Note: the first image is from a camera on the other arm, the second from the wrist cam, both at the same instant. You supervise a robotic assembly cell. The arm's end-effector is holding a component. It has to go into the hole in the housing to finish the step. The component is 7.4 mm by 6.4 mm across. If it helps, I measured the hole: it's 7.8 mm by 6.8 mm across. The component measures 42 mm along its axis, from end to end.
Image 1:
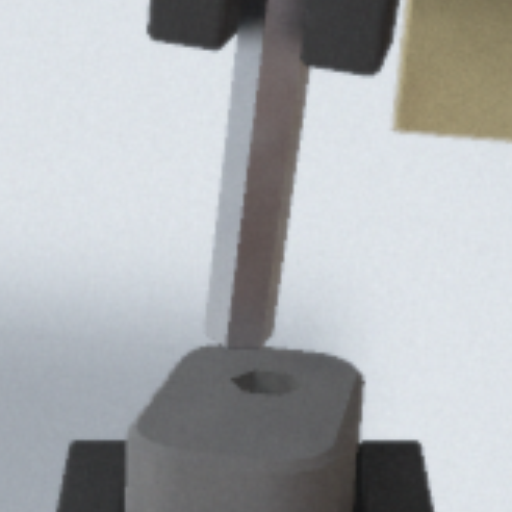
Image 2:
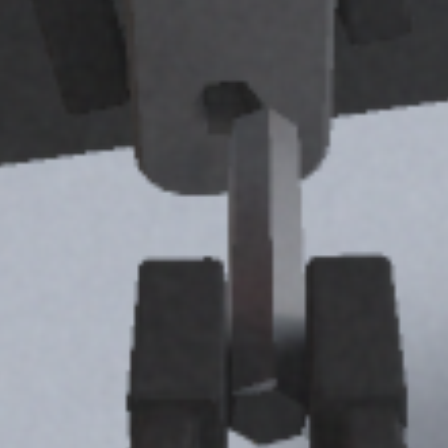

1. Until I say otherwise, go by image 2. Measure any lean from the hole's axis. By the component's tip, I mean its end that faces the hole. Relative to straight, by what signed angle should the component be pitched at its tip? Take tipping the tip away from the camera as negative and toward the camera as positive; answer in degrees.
+7°

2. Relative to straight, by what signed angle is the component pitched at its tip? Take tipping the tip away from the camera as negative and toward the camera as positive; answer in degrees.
-7°

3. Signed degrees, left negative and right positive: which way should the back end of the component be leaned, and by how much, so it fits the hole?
+5°

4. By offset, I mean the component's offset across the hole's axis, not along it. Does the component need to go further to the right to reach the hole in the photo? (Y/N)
N

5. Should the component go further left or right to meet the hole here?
left

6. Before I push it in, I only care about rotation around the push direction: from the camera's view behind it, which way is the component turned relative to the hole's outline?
Counterclockwise
